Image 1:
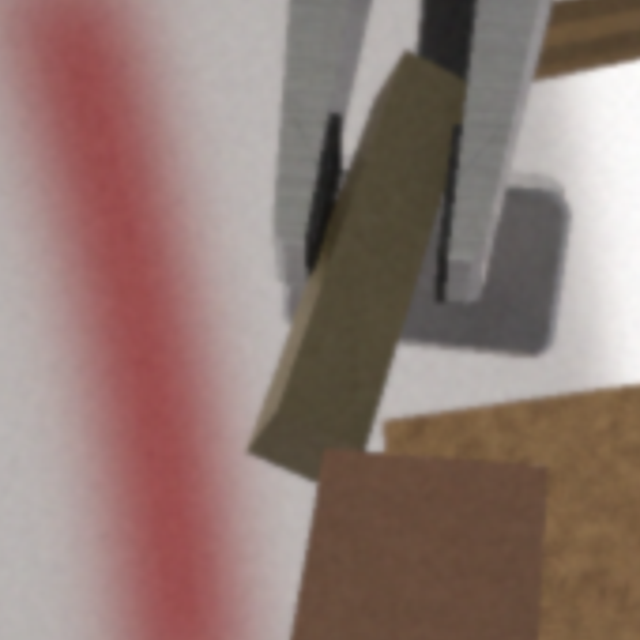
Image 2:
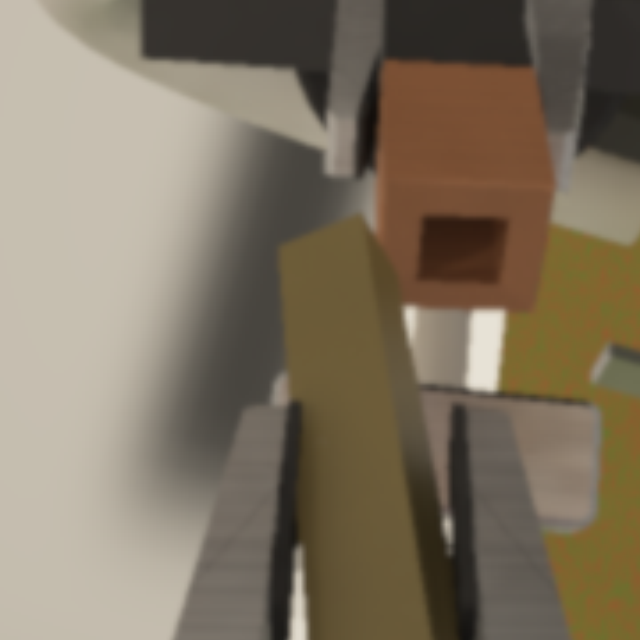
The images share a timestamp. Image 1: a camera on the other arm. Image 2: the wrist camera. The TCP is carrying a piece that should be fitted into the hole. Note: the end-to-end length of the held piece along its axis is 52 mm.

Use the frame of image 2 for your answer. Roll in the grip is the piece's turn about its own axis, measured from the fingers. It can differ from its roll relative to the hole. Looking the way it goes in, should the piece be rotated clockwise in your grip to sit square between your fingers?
Yes
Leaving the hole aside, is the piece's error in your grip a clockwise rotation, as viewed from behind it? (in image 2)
No
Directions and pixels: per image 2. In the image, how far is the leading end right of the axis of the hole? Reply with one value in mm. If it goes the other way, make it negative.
-13.1
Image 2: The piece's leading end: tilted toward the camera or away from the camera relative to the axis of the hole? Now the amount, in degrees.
Toward, 1 degree
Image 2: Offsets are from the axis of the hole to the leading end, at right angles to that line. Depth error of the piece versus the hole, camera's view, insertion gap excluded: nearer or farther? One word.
nearer
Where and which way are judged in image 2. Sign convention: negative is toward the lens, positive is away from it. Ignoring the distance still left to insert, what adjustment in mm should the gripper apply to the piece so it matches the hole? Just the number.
5.7
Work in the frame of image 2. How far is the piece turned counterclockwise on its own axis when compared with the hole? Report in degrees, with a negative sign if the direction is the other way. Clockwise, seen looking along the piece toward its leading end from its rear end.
27
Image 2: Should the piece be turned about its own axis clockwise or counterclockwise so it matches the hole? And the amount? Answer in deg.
Clockwise, 27 degrees
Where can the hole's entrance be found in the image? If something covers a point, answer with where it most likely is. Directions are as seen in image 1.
(436, 512)
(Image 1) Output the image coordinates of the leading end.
(304, 451)
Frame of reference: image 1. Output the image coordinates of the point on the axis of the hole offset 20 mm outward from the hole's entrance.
(456, 335)
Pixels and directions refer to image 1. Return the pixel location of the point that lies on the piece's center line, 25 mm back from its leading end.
(367, 260)
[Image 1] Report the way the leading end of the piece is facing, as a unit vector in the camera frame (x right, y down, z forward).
[-0.22, 0.80, -0.56]
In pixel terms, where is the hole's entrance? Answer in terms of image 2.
(462, 250)
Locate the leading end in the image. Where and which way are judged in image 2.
(338, 260)
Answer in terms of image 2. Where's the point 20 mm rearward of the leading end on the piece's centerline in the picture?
(357, 405)
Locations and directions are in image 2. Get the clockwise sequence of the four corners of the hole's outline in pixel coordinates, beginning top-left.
(422, 214), (509, 218), (499, 284), (416, 280)
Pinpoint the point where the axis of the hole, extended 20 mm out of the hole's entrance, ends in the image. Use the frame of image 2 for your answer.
(472, 381)
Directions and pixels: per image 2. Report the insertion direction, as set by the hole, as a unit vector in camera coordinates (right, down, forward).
[0.00, -0.59, 0.81]
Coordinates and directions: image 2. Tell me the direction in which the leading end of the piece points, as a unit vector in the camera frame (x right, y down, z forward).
[-0.12, -0.59, 0.80]
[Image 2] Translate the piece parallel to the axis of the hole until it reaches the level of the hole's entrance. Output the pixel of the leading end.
(341, 211)
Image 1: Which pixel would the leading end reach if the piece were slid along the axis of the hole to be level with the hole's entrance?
(290, 526)
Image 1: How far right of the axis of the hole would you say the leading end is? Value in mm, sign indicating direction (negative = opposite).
-12.8
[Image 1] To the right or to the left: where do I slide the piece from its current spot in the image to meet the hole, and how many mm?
To the right, 12.8 mm
